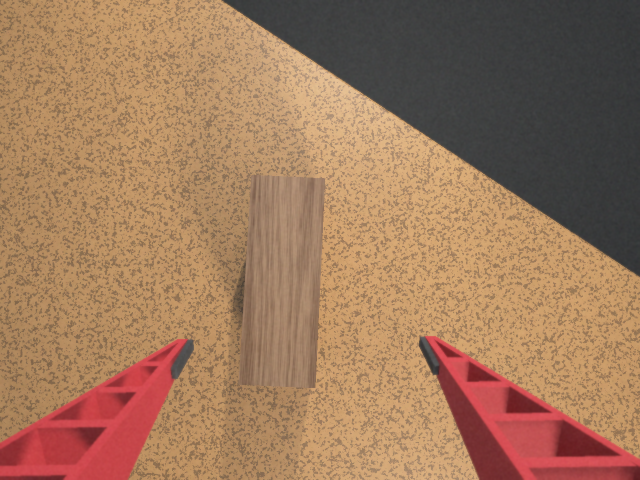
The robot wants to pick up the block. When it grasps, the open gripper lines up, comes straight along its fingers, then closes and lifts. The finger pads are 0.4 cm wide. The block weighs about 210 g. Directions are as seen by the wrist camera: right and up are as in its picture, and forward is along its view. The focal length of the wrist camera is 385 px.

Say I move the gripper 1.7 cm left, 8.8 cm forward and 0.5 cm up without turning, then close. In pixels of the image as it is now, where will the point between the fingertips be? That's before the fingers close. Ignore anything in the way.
(283, 295)

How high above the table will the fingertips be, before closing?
5.6 cm

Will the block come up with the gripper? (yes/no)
yes
